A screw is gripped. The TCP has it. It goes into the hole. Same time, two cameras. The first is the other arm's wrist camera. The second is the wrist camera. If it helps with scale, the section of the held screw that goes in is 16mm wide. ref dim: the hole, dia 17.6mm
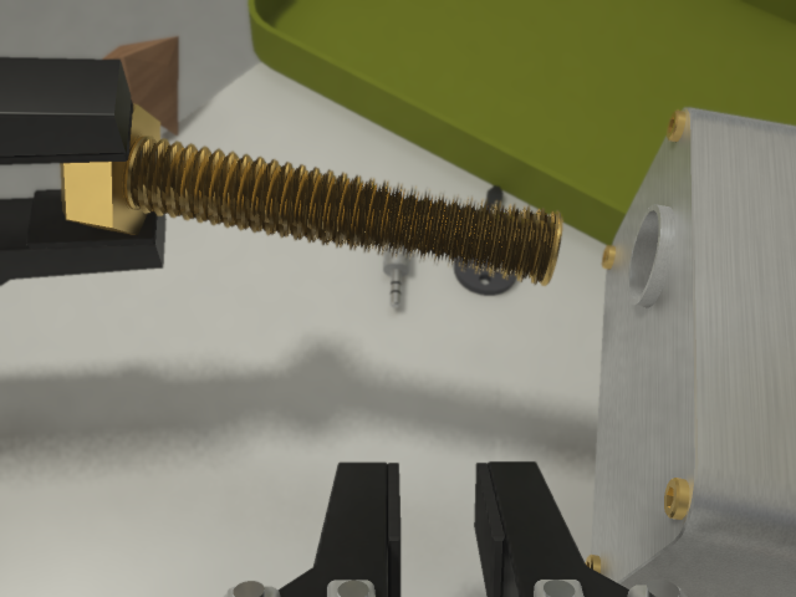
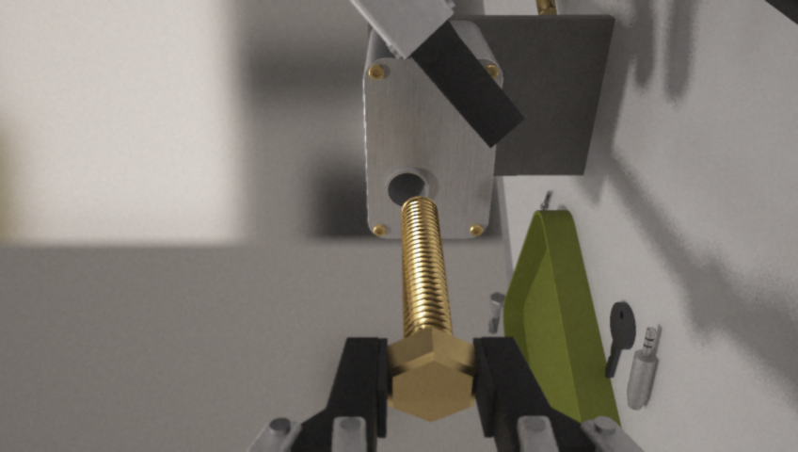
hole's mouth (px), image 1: [643, 254]
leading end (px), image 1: [554, 249]
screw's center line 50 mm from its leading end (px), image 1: [312, 204]
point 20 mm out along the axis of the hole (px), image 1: [542, 236]
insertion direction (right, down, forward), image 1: [0.98, 0.19, -0.04]
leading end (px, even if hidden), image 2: [419, 211]
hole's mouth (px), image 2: [407, 190]
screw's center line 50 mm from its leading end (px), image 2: [424, 284]
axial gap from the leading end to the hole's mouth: 16.5 mm
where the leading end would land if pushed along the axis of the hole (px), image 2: [418, 192]
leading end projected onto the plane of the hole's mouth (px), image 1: [635, 264]
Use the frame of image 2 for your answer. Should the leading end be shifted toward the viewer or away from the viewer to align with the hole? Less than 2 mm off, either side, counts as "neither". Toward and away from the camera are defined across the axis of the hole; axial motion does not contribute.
neither
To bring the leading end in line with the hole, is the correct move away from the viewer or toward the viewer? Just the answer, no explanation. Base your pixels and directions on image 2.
toward
